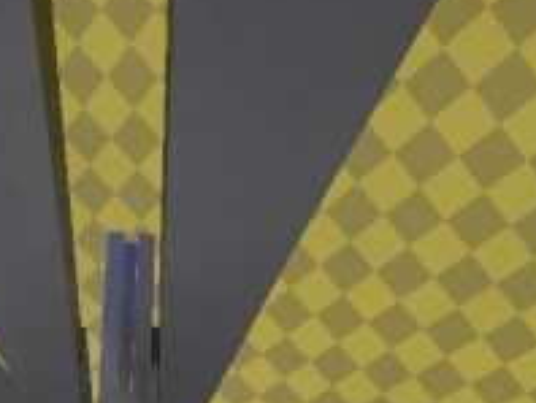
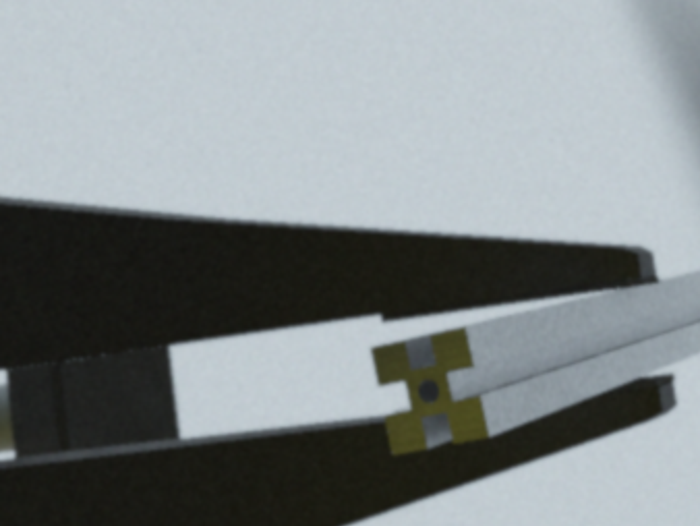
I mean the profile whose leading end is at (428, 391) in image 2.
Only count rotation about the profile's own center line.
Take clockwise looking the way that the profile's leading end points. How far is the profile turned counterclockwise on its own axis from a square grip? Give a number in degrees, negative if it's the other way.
-4
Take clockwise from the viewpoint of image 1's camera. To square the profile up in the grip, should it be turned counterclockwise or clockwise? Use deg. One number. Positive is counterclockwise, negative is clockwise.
4
